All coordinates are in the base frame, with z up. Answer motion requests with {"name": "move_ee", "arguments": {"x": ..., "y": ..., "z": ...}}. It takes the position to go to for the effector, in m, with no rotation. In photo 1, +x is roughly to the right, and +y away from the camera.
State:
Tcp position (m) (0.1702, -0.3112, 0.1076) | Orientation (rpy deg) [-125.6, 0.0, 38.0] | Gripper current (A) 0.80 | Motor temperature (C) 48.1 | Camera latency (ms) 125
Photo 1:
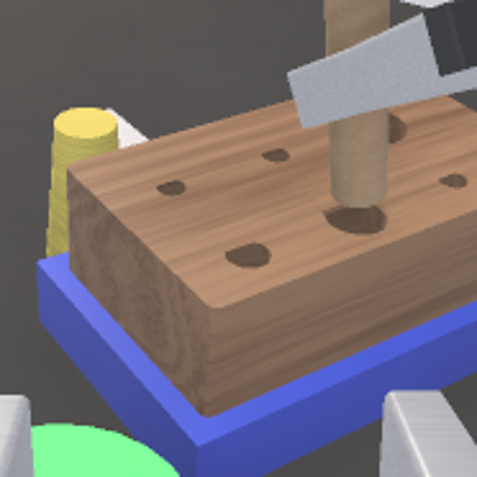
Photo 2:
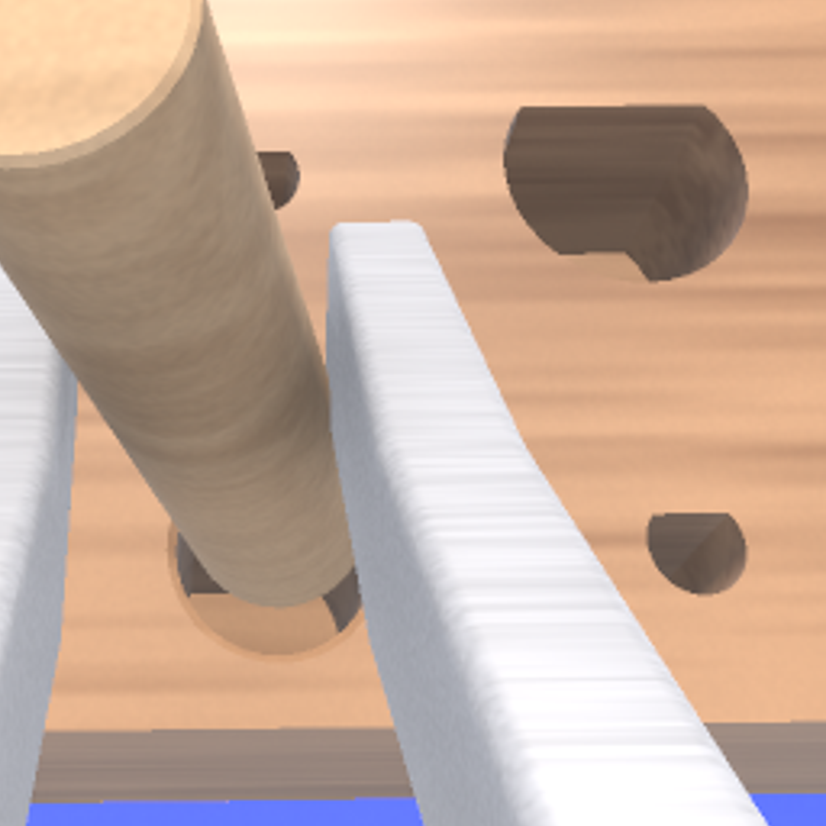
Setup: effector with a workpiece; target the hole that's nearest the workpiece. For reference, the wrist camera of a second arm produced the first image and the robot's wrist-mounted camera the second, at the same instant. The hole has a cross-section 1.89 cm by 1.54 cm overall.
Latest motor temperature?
48.1 C
